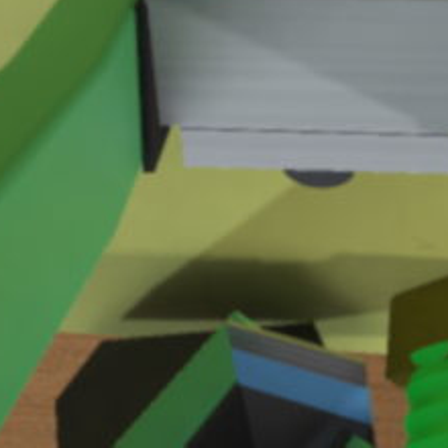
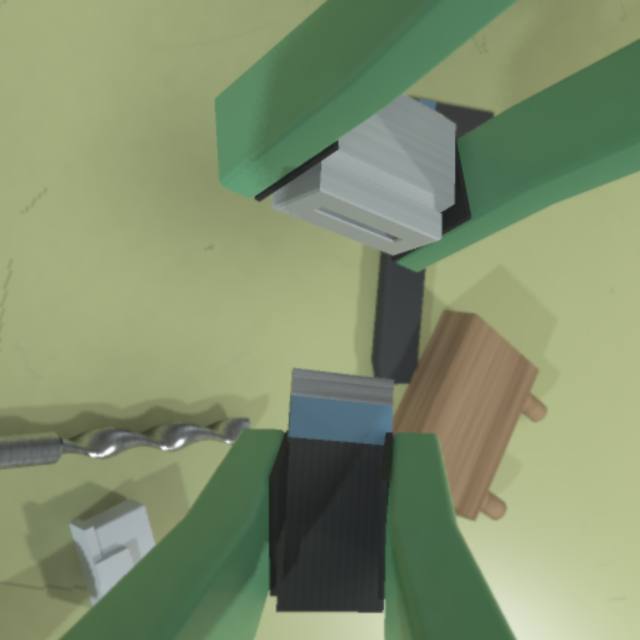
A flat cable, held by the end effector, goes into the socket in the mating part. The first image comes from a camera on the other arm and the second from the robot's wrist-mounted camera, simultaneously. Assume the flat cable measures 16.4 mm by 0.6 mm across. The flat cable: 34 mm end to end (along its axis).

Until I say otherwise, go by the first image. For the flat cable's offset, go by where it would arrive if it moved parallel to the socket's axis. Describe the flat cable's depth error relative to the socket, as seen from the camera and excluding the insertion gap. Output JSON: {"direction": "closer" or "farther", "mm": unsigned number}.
{"direction": "closer", "mm": 2.2}

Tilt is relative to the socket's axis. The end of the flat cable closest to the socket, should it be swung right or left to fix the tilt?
It should be swung right.

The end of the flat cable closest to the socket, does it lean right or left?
It leans left.

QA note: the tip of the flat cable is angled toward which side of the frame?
Left

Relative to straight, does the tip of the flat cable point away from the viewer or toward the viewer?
toward

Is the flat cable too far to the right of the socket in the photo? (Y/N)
N
